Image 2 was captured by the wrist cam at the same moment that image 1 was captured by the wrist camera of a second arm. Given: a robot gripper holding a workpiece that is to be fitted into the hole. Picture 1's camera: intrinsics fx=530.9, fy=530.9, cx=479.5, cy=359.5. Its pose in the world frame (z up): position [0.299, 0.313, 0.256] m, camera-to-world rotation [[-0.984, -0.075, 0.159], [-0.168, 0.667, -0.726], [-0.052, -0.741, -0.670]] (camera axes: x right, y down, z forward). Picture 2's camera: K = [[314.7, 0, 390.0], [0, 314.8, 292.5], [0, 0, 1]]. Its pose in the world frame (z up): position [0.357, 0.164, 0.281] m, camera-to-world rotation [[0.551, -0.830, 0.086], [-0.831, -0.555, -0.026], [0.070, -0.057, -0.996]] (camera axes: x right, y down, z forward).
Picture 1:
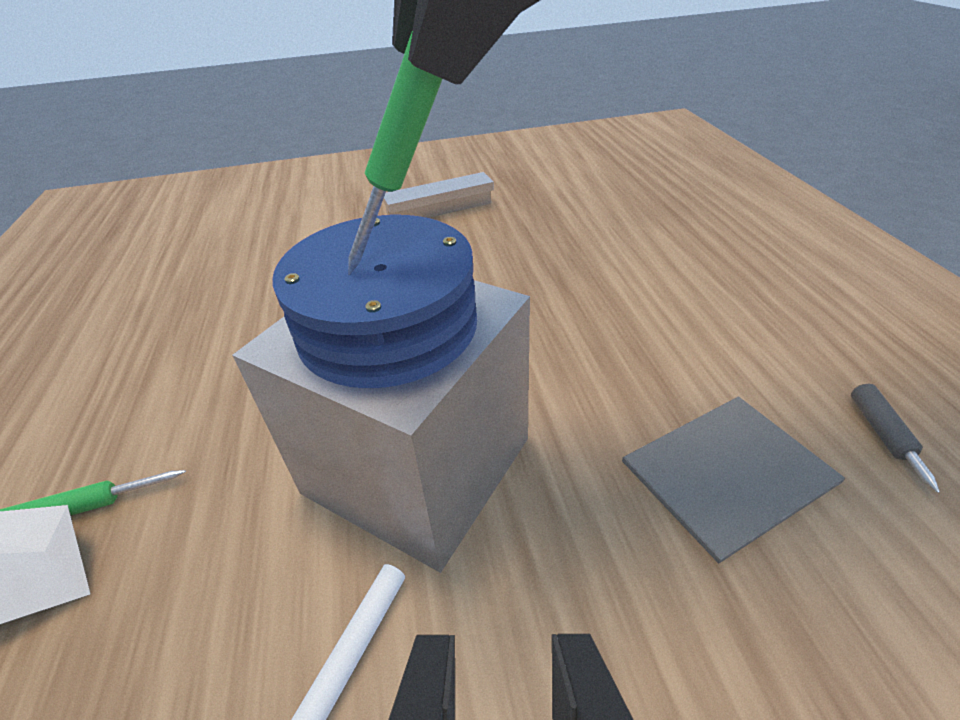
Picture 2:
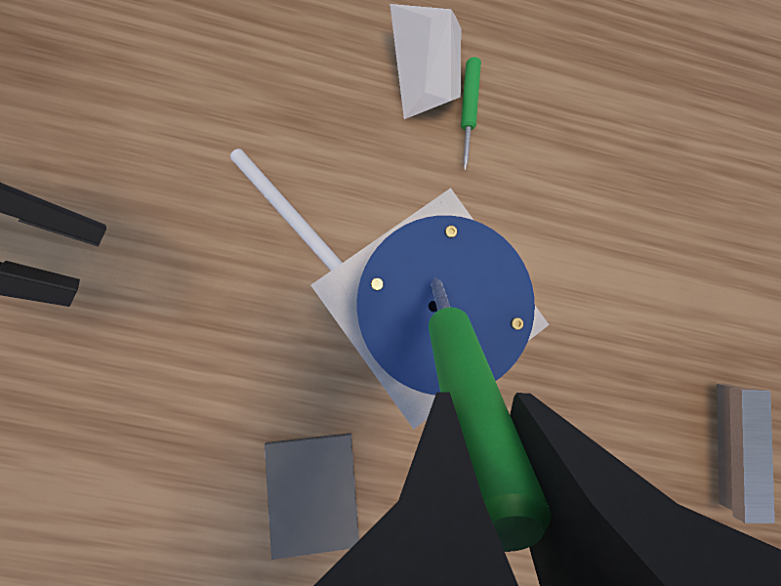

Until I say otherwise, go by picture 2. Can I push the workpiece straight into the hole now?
No. Tilt the workpiece's back end 4° right and 29° up in the image, pivoting on its tip. Move the workpiece 12.6 mm down in the image. Then push it straight in.
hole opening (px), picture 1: (380, 267)
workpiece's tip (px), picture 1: (348, 274)
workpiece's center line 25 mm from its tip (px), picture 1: (369, 218)
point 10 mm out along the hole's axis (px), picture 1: (375, 245)
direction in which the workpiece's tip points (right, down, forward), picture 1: [-0.42, 0.75, 0.50]
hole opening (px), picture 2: (434, 306)
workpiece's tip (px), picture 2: (434, 277)
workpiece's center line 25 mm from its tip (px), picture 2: (442, 303)
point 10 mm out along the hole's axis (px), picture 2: (439, 305)
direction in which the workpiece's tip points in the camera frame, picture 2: [0.01, -0.43, 0.90]
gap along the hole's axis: 0.3 mm
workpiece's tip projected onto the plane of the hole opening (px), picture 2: (434, 278)
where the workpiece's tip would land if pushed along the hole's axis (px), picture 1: (349, 275)
